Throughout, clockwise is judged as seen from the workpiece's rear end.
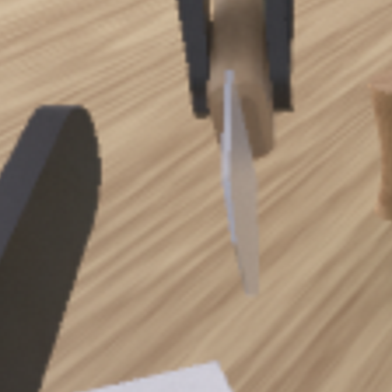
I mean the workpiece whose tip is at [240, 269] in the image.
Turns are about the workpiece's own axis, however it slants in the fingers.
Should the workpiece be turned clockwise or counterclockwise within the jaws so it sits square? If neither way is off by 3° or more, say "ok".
counterclockwise
